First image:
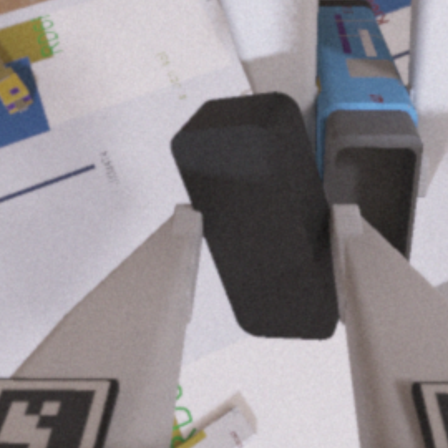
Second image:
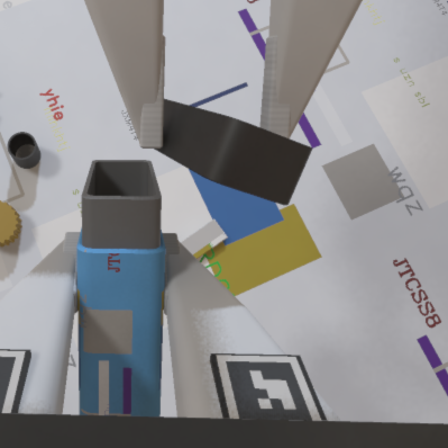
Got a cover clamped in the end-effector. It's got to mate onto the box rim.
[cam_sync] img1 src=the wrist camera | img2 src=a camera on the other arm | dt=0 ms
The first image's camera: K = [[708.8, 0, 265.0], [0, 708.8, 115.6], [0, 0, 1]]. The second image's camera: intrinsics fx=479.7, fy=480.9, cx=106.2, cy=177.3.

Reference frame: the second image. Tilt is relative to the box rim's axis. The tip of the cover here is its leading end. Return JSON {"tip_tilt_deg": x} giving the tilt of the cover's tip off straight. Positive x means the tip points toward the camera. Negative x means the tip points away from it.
{"tip_tilt_deg": 6}
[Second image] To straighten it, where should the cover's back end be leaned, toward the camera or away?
It should be leaned toward the camera.
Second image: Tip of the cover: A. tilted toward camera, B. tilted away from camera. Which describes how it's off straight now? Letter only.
A
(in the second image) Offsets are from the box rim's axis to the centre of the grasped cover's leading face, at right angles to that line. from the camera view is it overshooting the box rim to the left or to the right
to the right
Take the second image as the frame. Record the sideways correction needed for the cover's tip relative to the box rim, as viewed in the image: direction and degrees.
Right, 19°
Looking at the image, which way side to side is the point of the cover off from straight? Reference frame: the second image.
Left
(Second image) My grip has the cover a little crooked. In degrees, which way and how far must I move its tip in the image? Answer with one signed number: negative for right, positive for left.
-19°
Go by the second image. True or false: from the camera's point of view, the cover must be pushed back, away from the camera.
True
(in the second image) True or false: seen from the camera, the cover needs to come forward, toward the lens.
False
